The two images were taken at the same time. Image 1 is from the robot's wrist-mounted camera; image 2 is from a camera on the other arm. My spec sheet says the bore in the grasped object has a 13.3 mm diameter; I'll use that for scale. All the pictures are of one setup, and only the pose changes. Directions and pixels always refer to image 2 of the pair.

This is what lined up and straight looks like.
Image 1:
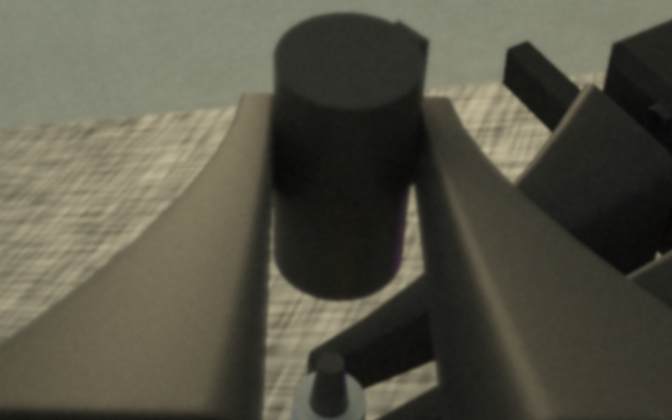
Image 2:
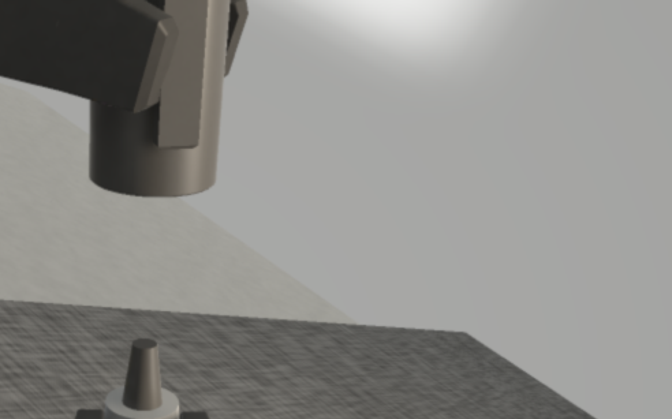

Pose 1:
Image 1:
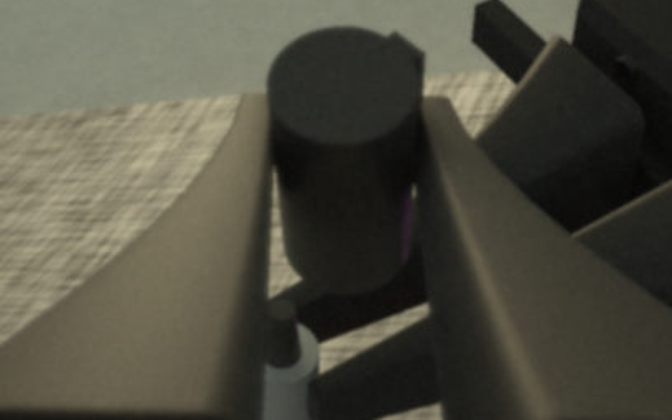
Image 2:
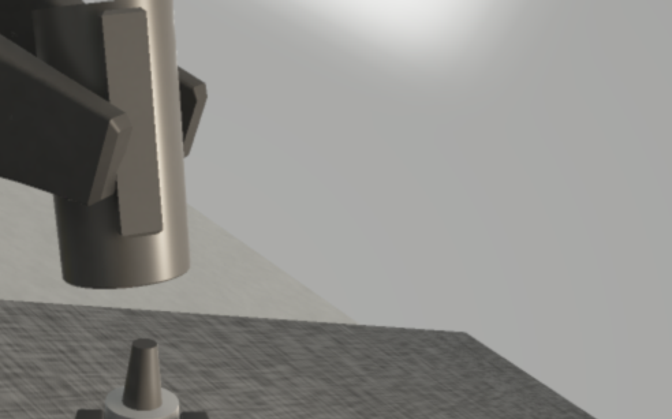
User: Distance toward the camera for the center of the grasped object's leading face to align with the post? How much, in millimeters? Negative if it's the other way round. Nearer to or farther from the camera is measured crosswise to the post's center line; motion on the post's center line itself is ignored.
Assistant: -8.1

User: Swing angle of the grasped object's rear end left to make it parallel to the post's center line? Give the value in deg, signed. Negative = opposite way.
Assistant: -7.1
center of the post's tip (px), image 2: (144, 343)
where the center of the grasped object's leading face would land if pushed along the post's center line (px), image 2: (123, 367)
